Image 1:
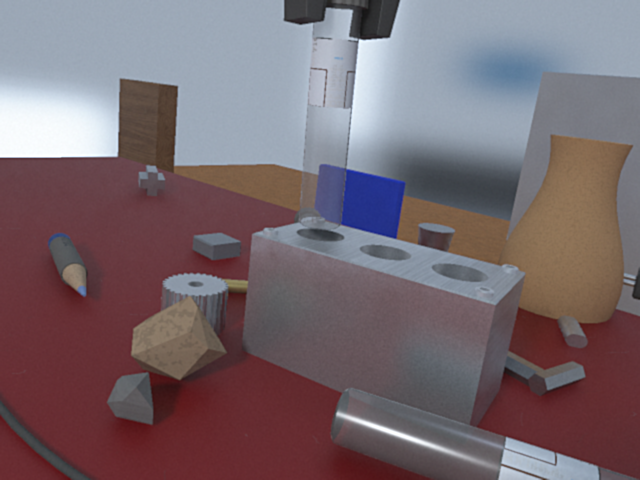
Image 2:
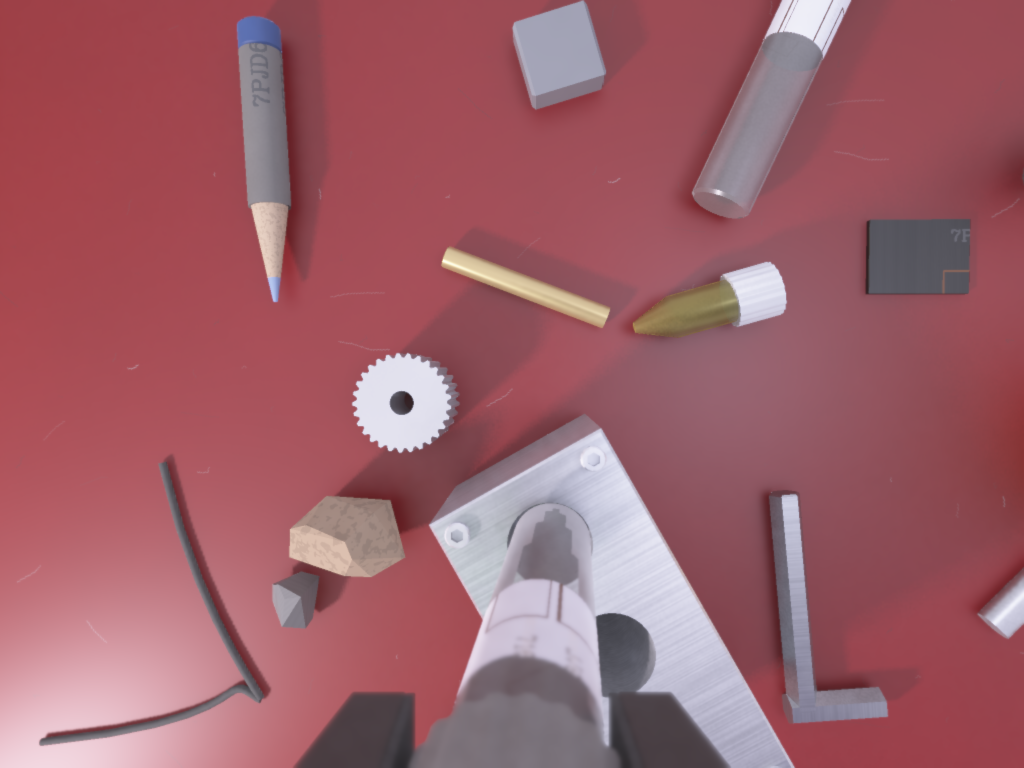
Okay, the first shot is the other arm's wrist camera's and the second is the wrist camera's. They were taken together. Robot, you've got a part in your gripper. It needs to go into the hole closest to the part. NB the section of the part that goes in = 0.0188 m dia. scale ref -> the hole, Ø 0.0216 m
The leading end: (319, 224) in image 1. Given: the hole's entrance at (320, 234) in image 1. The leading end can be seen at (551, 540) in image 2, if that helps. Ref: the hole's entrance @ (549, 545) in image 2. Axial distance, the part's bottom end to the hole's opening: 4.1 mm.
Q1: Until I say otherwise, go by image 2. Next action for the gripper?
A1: Swing the part's rear end 4° right, pivoting on its leading end. Move the part 2 mm away from the camera. Then slide it straight in.
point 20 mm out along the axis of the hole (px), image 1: (326, 190)
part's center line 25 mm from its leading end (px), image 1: (324, 169)
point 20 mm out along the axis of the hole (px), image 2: (551, 570)
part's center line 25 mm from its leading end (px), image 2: (546, 576)
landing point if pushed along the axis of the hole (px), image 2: (551, 535)
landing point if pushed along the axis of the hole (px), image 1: (318, 233)
